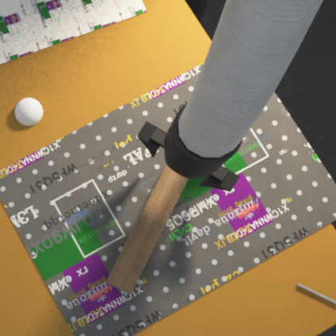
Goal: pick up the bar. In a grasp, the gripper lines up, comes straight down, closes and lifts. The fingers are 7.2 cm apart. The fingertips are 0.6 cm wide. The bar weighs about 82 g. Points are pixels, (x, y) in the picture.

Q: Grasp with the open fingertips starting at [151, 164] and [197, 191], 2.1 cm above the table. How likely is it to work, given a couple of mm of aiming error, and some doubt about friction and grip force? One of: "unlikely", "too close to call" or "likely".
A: too close to call
